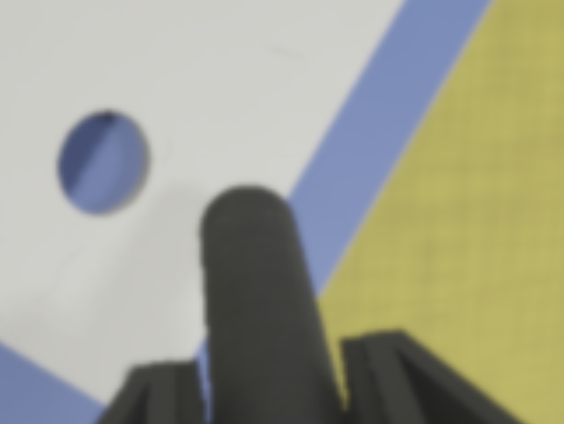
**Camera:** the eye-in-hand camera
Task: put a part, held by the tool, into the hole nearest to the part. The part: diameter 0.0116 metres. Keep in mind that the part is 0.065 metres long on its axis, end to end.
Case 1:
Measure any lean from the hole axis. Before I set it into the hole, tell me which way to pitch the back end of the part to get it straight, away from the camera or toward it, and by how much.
Away from the camera by 28°
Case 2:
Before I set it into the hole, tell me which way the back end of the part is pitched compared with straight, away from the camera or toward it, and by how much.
Toward the camera by 28°
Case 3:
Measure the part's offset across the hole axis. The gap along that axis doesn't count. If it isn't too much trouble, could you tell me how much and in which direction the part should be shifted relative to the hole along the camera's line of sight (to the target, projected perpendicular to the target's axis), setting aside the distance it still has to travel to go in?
1 mm toward the camera
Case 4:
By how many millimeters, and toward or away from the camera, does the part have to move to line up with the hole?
1 mm toward the camera.
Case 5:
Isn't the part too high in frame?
No
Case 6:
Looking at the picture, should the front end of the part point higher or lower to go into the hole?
lower
